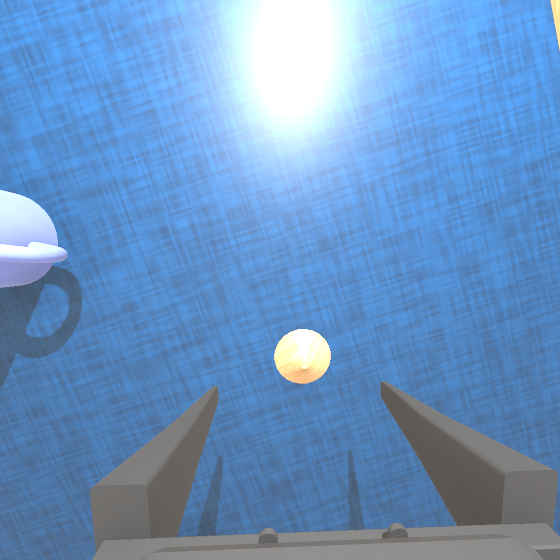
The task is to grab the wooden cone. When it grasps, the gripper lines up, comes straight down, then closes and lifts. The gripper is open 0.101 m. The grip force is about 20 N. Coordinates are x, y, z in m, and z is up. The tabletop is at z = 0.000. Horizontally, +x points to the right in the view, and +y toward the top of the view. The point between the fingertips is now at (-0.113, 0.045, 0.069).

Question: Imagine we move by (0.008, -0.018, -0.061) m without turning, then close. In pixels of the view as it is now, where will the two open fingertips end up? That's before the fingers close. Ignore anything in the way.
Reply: (244, 372) and (357, 369)

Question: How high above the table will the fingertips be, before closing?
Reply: 0.008 m

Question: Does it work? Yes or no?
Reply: No

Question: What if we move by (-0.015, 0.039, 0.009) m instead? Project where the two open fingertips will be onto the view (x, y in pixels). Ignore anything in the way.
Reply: (186, 336) and (364, 332)

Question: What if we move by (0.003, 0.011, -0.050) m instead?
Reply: (236, 345) and (357, 342)

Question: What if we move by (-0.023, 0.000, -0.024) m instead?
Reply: (194, 374) and (334, 370)

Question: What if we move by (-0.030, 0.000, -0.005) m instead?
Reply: (173, 389) and (330, 384)
